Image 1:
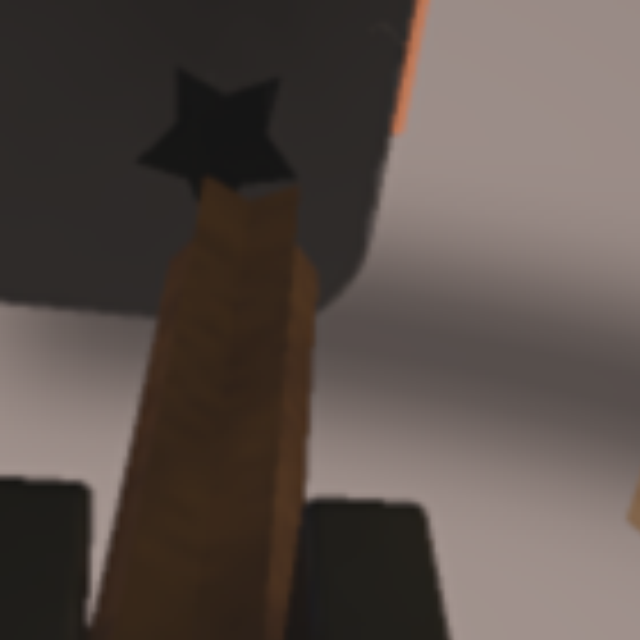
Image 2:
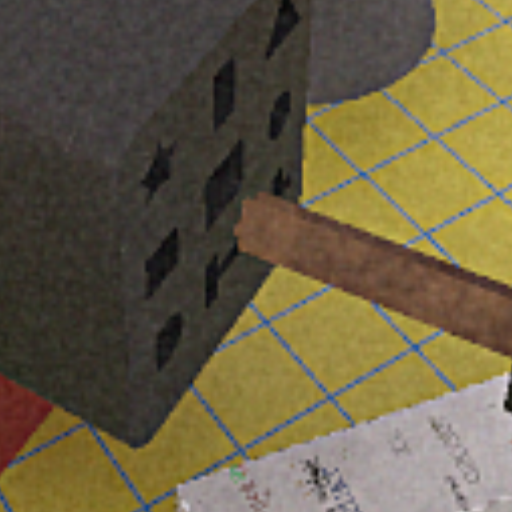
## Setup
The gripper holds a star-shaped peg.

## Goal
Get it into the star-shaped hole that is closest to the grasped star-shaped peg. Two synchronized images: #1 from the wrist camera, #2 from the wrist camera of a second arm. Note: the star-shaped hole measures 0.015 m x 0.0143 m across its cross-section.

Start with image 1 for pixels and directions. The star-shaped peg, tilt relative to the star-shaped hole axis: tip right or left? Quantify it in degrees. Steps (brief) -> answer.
Tip at (246, 240)
50 mm back along its center line: (199, 585)
If it were straight, that would be at (261, 599)
The difference has a component of 61.0 px left
At about 17.44 px/mm, that's 61.0 / 17.44 = 3.5 mm
Its tail end leans asin(3.5 / 50) = 4° that way, so its tip points right
Final answer: right, 4°
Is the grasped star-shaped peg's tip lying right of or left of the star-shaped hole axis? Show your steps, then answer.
Tip at (246, 240), star-shaped hole at (219, 143)
Gap along the axis ≈ 20.7 mm
Pushed straight in, it lands at (242, 145)
Its miss has a component of 23.0 px right
Scale that way ≈ 11.17 px/mm
Offset = 23.0 / 11.17 = 2.1 mm
Final answer: right
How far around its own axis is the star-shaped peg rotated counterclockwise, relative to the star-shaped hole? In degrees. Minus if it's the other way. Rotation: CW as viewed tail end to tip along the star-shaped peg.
2
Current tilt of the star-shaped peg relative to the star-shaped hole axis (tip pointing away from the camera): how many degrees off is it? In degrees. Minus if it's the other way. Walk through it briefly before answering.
Tip at (246, 240)
50 mm back along its center line: (199, 585)
If it were straight, that would be at (261, 599)
The difference has a component of 14.2 px closer to the camera
At about 14.4 px/mm, that's 14.2 / 14.4 = 1.0 mm
Its tail end leans asin(1.0 / 50) = 1° that way, so its tip points farther from the camera
Final answer: 1
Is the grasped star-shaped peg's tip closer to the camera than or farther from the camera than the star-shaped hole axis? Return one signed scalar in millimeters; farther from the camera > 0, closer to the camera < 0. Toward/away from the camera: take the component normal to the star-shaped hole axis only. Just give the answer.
0.3
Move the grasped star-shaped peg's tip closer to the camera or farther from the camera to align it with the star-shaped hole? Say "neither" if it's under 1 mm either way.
neither
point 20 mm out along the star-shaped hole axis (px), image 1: (220, 235)
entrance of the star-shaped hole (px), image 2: (159, 170)
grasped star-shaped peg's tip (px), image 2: (244, 218)
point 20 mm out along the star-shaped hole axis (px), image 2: (246, 209)
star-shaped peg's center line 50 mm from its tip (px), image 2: (499, 317)
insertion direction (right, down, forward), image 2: [-0.84, -0.32, 0.44]
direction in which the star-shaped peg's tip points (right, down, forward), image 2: [-0.88, -0.29, 0.39]
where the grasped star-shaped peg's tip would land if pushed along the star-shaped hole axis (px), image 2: (153, 176)
